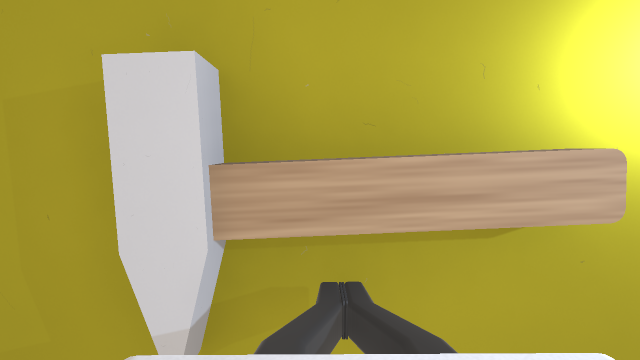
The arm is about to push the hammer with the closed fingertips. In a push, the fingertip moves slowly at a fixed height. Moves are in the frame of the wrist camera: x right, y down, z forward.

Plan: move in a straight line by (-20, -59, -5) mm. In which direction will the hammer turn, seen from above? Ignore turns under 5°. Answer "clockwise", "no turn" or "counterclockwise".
counterclockwise

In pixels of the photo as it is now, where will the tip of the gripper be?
(289, 146)

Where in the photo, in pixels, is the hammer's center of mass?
(194, 191)

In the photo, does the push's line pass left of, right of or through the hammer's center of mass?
Right of it
